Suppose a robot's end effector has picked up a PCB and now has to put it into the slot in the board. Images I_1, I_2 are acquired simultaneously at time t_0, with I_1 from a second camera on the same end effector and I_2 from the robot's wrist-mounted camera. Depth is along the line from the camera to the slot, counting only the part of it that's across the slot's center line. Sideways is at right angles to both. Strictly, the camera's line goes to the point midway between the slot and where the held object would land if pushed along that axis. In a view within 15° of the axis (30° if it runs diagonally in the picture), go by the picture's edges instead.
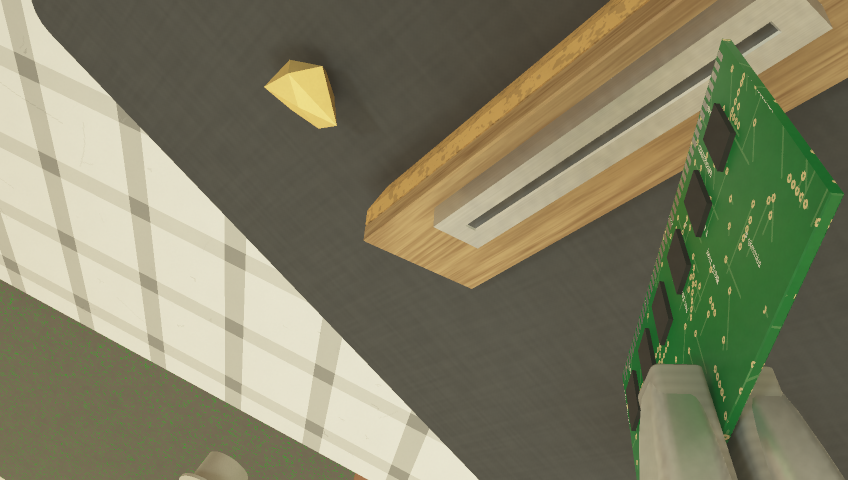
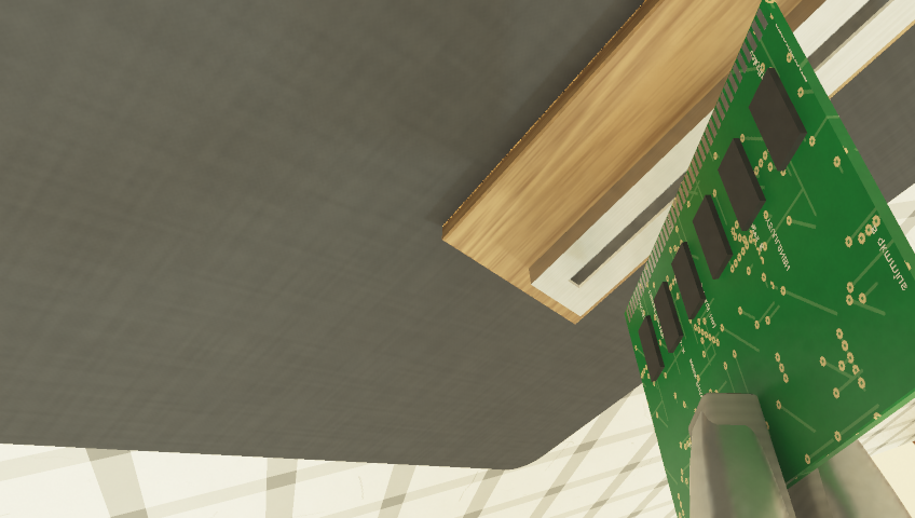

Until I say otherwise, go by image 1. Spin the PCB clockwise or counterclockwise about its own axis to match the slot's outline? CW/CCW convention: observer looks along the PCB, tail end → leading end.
clockwise
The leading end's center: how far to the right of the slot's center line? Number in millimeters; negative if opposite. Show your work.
Leading end at [666, 235], slot at [593, 147]
Gap along the axis ≈ 23.9 mm
Pushed straight in, it lands at [652, 156]
Its miss has a component of 56.4 px right
Scale that way ≈ 4.25 px/mm
Offset = 56.4 / 4.25 = 13.3 mm
So: 13.3
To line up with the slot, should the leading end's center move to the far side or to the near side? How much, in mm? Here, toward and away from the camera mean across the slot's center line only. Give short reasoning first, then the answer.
Image 1: leading end at [666, 235], slot at [593, 147]
Image 2: leading end at [678, 197], slot at [714, 154]
Let g be the gap along the axis, d the offset away from image 1's camera, and s the offset to the right in image 1
s ≈ 13.3 mm
In image 1 it looks 22.3 mm out along the axis: 0.75 g + 0.66 d - 0.03 s = 22.3
In image 2 it looks 3.3 mm out along the axis: 0.54 g - 0.79 d - 0.29 s = 3.3
Solving: g = 23.9 mm, d = 7.3 mm
So: 7.3 mm to the near side
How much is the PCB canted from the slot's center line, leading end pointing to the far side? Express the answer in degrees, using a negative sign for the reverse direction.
21
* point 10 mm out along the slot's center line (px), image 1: [597, 178]
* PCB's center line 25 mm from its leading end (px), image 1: [686, 306]
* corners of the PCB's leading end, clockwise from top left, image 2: [756, 10], [766, 10], [632, 307], [626, 308]
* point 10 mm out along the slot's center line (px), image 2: [729, 175]
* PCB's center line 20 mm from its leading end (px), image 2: [708, 283]
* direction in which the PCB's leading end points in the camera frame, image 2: [-0.09, -0.82, 0.56]
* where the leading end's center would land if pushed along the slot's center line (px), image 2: [650, 143]
